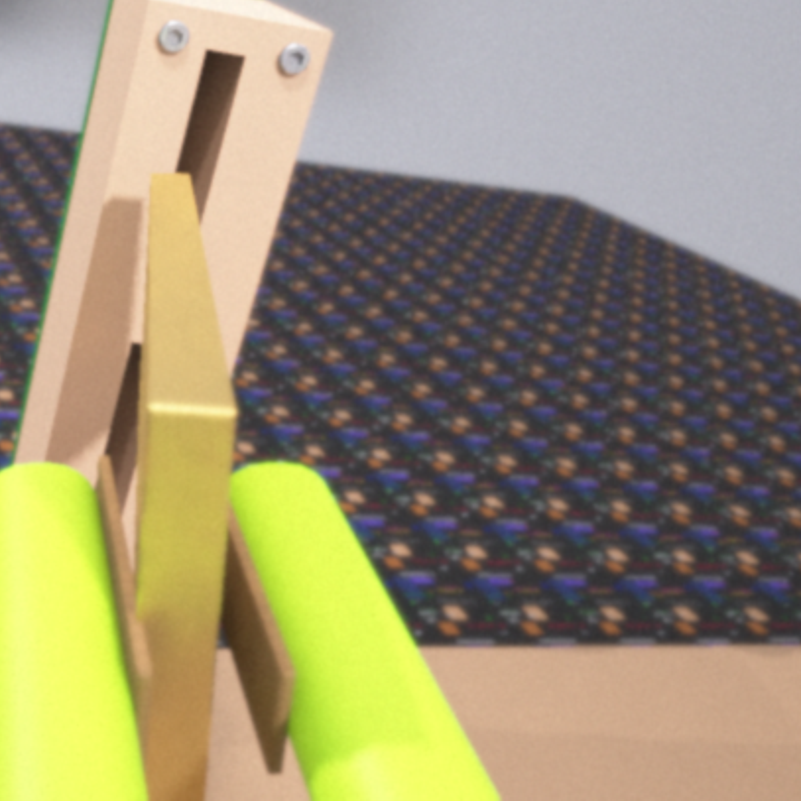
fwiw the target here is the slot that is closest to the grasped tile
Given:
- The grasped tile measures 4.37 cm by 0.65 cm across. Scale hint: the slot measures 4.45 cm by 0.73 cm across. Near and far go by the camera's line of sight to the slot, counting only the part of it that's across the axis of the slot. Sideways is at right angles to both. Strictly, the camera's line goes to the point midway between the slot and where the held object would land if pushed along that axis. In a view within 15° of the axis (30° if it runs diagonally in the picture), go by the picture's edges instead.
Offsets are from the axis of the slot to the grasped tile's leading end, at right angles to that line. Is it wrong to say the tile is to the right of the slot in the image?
Yes
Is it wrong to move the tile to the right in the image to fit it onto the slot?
No
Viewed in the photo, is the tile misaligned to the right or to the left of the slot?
Left
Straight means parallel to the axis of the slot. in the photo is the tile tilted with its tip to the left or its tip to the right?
right
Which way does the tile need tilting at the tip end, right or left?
Left
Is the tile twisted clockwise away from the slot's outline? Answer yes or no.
No
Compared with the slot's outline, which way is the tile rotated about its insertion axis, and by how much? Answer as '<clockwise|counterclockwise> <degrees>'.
counterclockwise 10
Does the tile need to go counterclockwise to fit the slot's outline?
No
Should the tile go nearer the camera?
Yes
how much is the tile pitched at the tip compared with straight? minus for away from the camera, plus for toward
-8°
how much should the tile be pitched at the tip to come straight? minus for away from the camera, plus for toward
+8°
